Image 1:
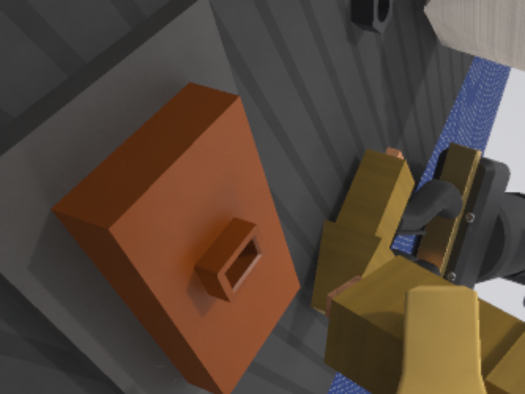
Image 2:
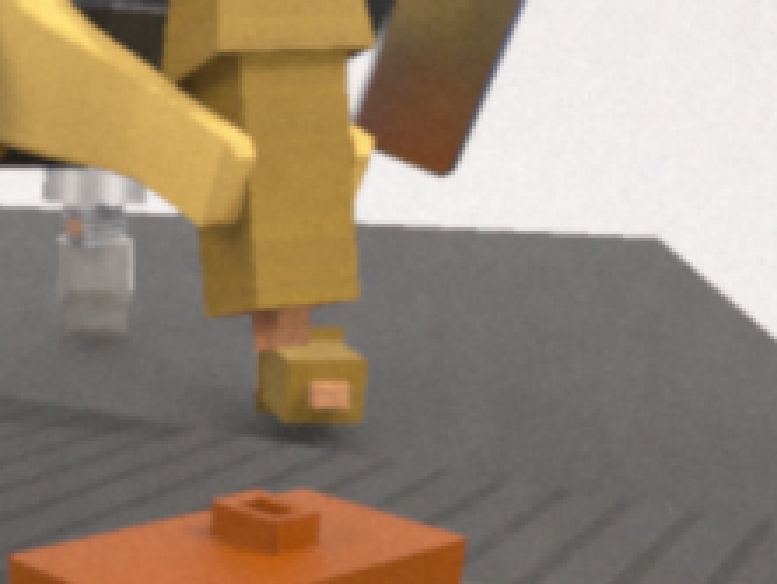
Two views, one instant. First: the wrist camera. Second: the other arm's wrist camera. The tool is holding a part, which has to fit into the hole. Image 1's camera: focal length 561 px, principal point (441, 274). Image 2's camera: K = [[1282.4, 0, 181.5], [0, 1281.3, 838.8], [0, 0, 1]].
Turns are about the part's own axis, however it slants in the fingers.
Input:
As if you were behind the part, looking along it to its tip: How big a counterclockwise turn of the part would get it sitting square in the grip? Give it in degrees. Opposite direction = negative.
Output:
25
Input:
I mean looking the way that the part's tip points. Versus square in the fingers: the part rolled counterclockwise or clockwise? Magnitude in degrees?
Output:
Clockwise, 25°
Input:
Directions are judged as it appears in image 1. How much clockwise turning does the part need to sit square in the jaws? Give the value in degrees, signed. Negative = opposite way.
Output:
-25
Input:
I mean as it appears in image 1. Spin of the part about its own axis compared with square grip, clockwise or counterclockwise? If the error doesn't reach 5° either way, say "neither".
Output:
Clockwise
